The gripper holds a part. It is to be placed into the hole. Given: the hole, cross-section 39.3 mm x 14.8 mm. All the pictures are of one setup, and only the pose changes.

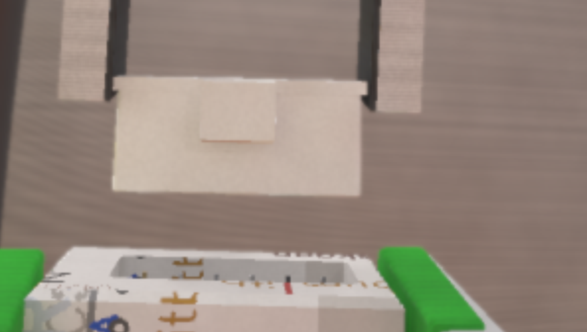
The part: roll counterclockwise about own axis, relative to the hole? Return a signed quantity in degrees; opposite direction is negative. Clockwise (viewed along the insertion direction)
-4

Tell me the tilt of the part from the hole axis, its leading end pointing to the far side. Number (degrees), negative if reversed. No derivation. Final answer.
0

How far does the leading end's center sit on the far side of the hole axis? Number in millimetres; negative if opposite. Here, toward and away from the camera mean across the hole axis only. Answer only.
-2.9
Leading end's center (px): (238, 187)
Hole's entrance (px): (235, 269)

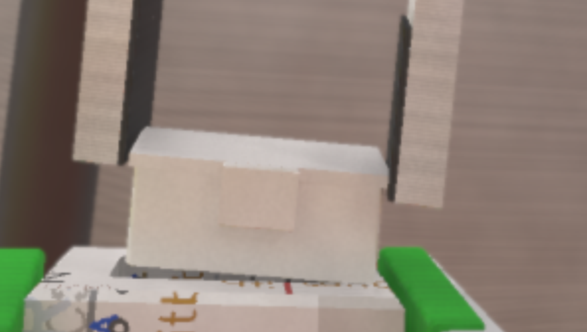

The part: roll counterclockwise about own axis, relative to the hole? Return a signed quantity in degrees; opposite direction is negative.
-1

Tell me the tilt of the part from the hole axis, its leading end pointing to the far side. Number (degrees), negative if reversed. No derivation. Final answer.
11

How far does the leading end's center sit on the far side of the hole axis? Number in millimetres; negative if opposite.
-1.4
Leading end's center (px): (250, 256)
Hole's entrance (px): (235, 269)

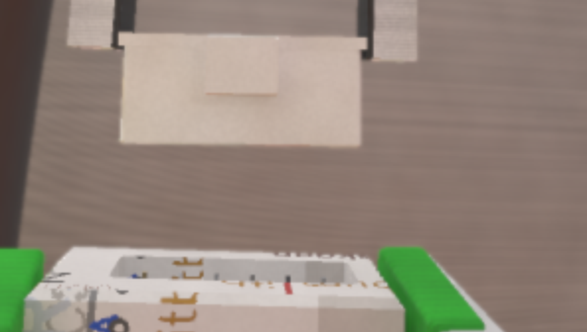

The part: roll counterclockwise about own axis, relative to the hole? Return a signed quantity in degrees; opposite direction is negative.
-2

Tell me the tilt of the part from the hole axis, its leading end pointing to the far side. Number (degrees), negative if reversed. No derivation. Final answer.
2

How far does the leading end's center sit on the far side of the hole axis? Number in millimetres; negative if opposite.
0.0
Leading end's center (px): (241, 140)
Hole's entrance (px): (235, 269)

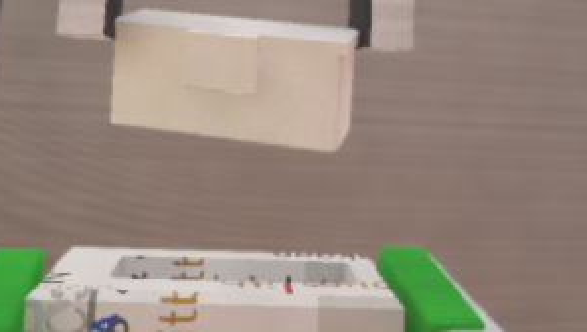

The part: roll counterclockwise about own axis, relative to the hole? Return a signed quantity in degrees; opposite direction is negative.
-16

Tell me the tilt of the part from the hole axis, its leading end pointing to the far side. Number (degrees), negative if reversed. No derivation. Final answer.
12

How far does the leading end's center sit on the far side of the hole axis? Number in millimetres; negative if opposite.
1.5
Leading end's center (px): (231, 126)
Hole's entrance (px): (235, 269)

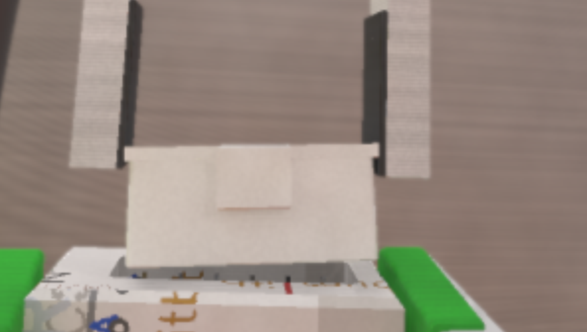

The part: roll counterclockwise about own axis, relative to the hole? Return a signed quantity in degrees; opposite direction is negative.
2

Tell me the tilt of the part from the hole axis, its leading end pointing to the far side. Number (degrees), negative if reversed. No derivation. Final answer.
-9

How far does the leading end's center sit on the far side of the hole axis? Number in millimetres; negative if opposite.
-3.3
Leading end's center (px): (251, 261)
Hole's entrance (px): (235, 269)

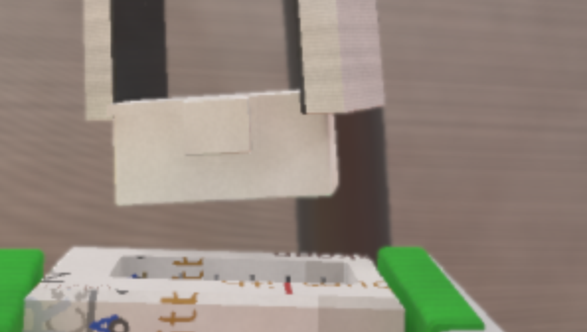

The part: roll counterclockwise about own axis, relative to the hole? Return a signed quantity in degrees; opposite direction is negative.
-11

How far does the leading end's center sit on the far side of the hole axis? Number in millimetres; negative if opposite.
13.0
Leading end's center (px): (229, 194)
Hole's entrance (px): (235, 269)

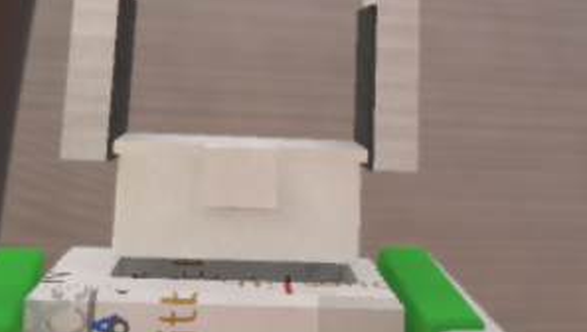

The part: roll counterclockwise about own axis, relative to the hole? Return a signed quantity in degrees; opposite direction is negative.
0

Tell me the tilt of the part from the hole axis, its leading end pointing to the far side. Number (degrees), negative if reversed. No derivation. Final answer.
0

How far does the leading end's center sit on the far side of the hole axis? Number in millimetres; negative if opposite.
0.0
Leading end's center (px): (236, 250)
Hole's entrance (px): (235, 269)

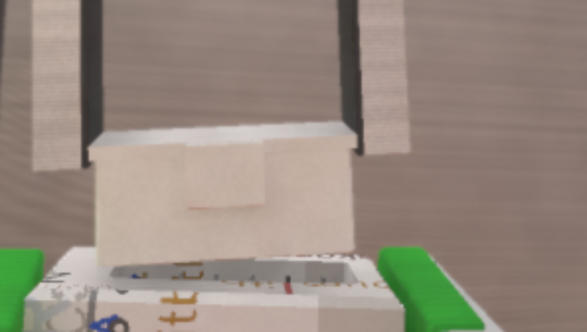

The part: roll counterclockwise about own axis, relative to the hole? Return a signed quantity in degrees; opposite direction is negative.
1

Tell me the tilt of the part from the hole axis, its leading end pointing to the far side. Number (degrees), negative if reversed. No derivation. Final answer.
4

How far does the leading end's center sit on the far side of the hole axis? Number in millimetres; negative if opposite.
-5.9
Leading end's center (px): (226, 246)
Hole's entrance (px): (235, 269)
